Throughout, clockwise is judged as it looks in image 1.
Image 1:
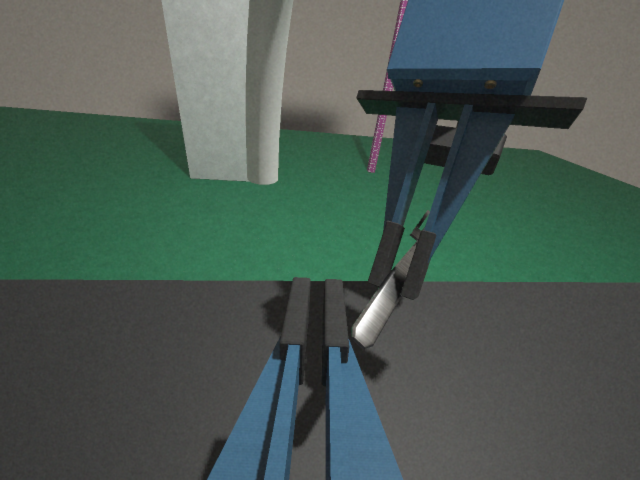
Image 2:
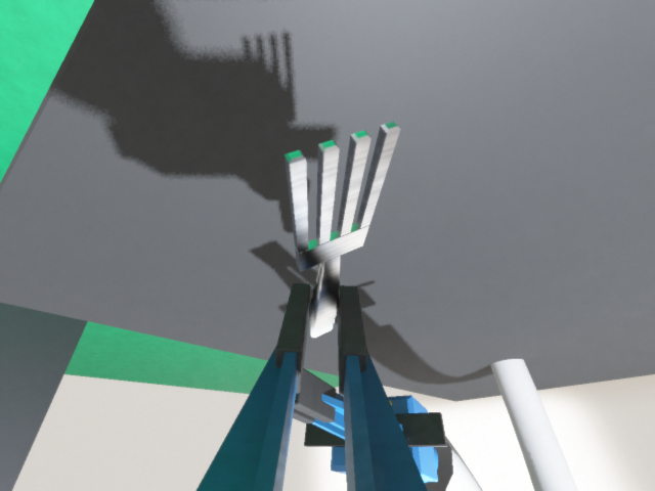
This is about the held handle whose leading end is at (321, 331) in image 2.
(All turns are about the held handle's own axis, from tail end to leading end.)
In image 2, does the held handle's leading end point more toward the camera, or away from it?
away
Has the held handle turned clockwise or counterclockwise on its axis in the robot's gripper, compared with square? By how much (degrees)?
clockwise, 29°
